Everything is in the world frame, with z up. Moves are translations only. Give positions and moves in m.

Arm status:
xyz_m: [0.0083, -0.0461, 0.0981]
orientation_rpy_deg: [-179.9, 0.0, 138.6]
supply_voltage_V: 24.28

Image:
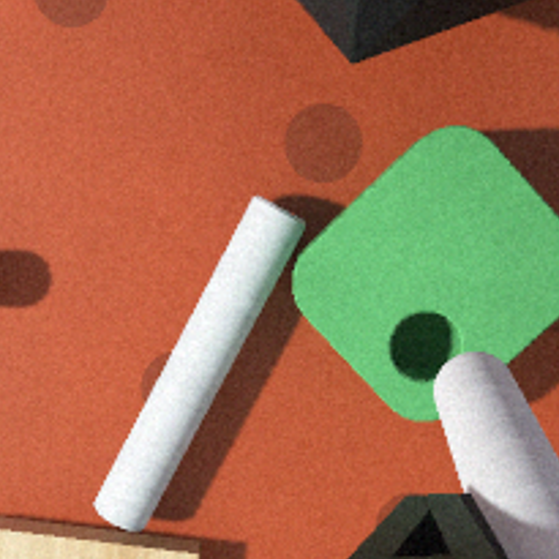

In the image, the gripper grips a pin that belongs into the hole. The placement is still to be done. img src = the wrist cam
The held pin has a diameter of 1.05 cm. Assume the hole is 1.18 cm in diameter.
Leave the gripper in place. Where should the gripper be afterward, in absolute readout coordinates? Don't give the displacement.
[0.0083, -0.0461, 0.0981]
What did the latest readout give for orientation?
[-179.9, 0.0, 138.6]
